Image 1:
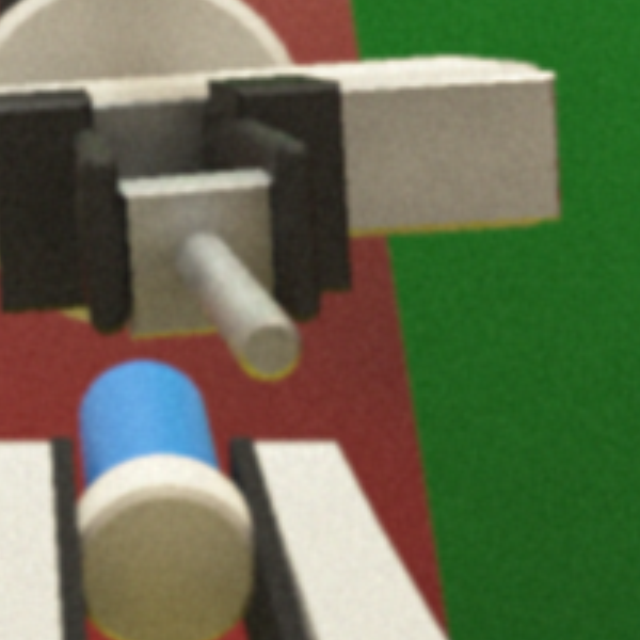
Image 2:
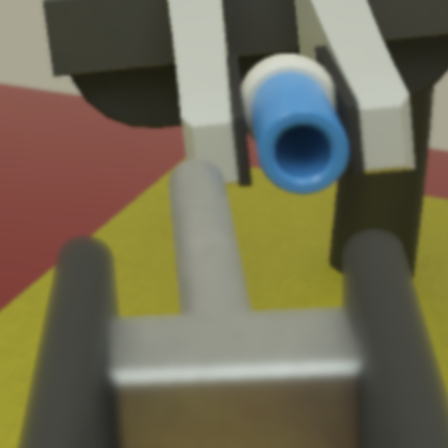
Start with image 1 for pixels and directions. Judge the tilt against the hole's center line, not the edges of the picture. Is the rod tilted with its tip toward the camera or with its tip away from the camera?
It's tilted 7° with its tip toward the camera.
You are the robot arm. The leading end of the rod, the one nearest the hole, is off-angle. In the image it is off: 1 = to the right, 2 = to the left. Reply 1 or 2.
1
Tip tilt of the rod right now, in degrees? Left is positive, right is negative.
-5°
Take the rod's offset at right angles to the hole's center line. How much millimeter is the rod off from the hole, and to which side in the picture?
12.6 mm to the right
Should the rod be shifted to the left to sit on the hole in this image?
Yes
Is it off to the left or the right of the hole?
right
